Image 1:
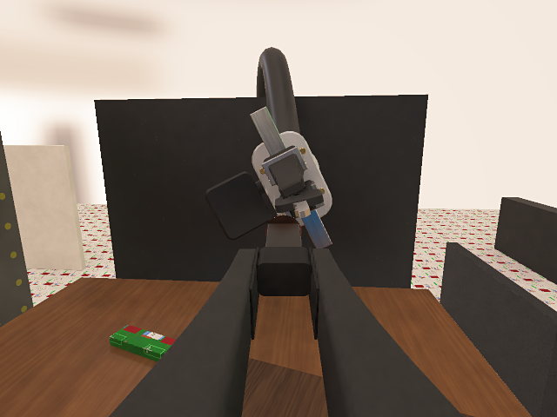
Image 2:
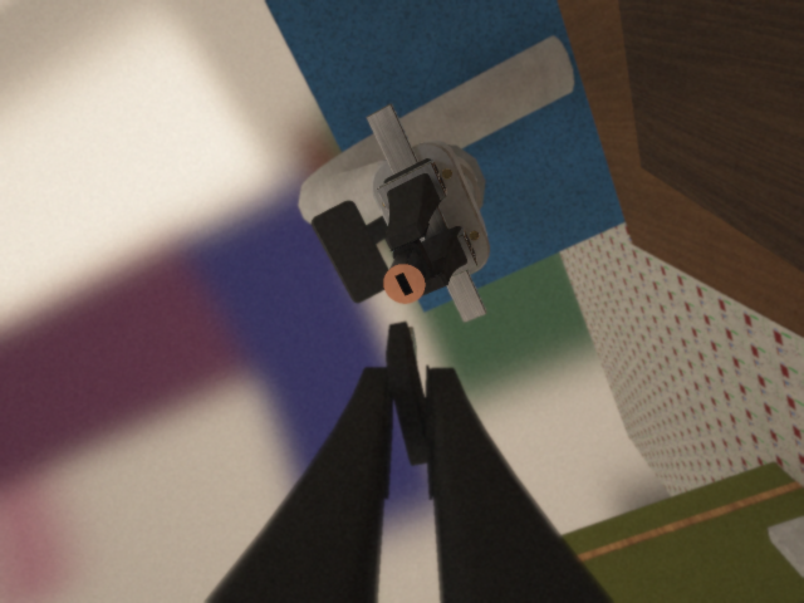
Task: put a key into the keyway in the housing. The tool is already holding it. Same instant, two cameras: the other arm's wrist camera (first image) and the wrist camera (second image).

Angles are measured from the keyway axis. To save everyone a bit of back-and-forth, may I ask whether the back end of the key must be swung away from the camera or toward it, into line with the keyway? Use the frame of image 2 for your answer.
Away
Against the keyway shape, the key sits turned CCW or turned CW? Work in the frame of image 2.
CW
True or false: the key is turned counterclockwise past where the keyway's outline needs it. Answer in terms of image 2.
False
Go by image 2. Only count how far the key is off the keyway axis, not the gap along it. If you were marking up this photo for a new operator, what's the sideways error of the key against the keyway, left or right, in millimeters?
Right, 5.3 mm
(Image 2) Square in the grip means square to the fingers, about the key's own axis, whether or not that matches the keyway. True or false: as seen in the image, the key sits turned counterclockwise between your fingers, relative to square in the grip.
True
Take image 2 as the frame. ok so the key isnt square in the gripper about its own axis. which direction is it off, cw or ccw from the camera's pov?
ccw
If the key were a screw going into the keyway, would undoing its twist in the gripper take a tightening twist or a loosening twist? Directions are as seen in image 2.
It would take a tightening twist of 12.5 degrees.
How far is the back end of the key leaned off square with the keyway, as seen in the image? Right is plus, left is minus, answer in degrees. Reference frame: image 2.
5.0°
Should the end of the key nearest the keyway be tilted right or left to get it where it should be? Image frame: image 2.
right
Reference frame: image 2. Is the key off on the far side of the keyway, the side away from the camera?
Yes
